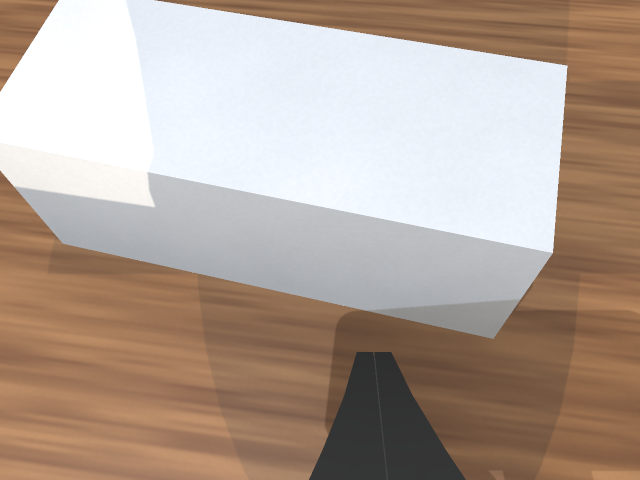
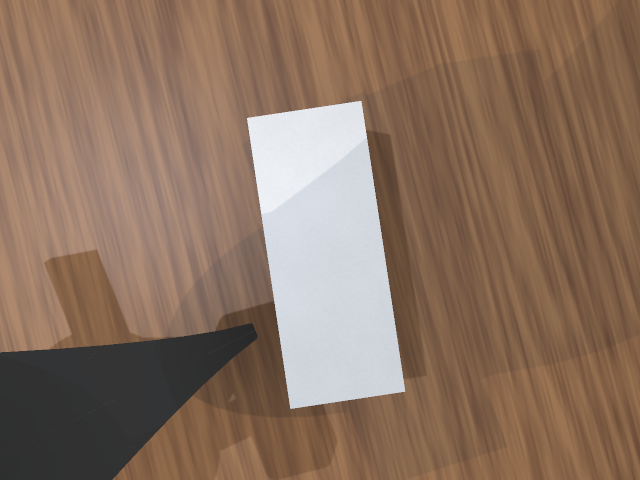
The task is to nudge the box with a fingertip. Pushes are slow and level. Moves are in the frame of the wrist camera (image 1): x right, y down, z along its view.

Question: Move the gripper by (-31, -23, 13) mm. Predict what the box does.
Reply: It slides, and turns clockwise by about 10° (seen from above).

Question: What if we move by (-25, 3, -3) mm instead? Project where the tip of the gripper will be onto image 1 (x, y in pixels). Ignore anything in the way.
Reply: (232, 393)

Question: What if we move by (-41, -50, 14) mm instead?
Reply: (168, 120)

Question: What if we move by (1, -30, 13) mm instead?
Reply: (370, 213)
